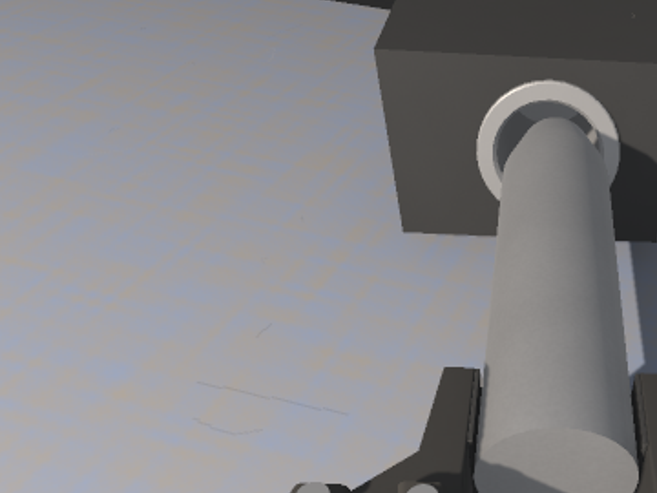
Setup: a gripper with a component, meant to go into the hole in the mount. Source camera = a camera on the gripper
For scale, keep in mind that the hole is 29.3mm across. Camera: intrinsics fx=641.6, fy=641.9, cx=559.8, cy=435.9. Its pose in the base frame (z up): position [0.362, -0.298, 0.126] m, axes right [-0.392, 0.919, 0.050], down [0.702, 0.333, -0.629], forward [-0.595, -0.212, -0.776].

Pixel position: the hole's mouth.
(548, 157)

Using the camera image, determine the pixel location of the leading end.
(555, 152)

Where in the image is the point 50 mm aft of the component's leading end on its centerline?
(555, 264)

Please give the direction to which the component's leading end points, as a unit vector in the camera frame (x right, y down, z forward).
[-0.01, -0.78, 0.63]

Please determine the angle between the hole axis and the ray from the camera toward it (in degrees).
28°

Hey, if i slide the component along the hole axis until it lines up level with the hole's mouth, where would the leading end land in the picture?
(555, 142)

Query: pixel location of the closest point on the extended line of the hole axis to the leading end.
(548, 167)

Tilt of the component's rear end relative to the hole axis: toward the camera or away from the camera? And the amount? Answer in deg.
0°

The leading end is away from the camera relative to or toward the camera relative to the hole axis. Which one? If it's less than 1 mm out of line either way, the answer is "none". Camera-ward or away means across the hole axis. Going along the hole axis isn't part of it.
toward

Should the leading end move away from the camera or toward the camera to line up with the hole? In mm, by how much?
away, 4.5 mm

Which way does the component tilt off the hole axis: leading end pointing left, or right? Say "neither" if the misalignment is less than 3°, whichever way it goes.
neither

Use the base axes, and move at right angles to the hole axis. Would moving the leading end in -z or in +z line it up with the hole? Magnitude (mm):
-z, 4.5 mm

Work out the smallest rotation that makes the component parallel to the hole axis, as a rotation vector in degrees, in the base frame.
[0, 0, 0]

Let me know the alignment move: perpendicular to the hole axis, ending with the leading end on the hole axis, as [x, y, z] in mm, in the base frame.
[0.7, -1.6, -4.5]

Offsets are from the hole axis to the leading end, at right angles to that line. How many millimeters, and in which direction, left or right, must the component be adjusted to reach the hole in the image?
1.9 mm, left

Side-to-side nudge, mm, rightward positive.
-1.9 mm

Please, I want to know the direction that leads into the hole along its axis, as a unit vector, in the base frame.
[-0.92, -0.40, 0.00]

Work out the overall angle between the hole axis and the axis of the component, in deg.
0°
